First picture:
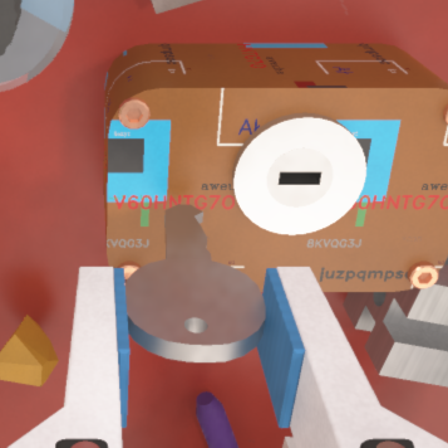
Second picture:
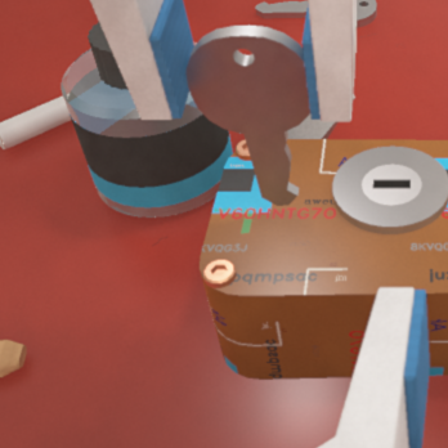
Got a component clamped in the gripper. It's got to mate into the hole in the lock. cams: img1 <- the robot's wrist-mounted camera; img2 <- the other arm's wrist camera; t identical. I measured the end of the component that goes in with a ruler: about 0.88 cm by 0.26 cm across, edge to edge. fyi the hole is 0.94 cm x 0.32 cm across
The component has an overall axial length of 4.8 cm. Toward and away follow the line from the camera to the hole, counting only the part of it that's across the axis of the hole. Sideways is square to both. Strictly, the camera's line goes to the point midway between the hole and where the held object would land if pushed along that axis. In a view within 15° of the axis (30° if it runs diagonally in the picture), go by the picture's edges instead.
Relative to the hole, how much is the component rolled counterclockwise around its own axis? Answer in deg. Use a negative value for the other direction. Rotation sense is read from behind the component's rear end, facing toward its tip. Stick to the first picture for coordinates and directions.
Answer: 0
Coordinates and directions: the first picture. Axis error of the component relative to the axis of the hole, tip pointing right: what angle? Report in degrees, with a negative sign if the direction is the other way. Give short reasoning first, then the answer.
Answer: Tip at (184, 209)
30 mm back along its center line: (191, 289)
If it were straight, that would be at (203, 289)
The difference has a component of 11.4 px left
At about 5.3 px/mm, that's 11.4 / 5.3 = 2.2 mm
Its rear end leans asin(2.2 / 30) = 4° that way, so its tip points right
Answer: 4
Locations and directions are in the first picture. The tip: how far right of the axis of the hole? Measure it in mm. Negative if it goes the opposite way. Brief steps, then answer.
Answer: Tip at (184, 209), hole at (299, 178)
Gap along the axis ≈ 1.1 mm
Pushed straight in, it lands at (183, 206)
Its miss has a component of 118.7 px left
Scale that way ≈ 4.52 px/mm
Offset = 118.7 / 4.52 = 26.3 mm
Answer: -26.3
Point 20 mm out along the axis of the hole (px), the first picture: (326, 224)
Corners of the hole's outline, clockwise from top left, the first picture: (279, 171), (321, 171), (319, 184), (278, 184)
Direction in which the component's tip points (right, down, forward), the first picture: [0.08, -0.42, 0.90]
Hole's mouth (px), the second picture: (391, 184)
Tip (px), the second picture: (283, 201)
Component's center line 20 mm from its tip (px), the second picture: (267, 137)
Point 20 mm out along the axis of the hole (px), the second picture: (390, 121)
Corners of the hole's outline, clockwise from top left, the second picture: (373, 179), (410, 179), (410, 188), (372, 188)
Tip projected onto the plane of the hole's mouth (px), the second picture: (284, 205)
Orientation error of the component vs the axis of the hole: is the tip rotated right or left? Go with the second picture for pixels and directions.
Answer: Right
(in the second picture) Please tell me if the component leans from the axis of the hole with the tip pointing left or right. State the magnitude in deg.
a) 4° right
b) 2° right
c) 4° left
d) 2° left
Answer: a
